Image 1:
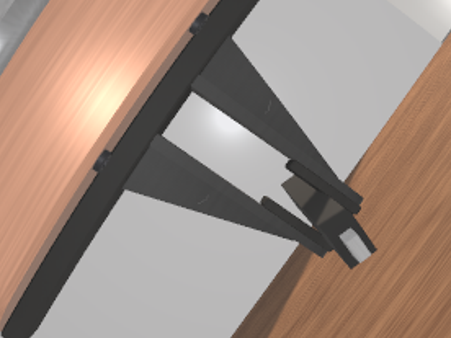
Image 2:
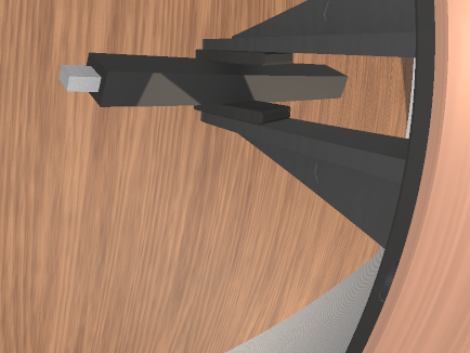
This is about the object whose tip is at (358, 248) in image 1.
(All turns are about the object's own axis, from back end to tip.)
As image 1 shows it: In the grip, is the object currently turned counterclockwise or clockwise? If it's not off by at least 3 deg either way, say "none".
clockwise
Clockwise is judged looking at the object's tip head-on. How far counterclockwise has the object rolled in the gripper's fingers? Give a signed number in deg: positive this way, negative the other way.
-18.5
